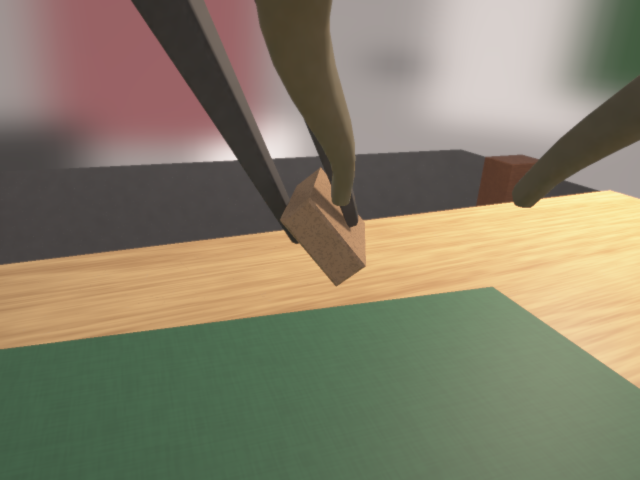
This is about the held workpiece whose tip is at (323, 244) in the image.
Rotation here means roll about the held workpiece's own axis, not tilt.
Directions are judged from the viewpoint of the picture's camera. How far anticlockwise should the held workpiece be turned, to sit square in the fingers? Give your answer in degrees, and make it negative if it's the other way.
-18

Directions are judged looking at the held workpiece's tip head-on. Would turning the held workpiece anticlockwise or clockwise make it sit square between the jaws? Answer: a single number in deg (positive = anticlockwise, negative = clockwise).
-18

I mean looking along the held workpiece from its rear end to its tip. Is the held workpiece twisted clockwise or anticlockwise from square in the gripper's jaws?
clockwise

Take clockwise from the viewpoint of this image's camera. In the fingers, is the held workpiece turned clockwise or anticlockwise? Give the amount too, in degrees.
anticlockwise, 18°
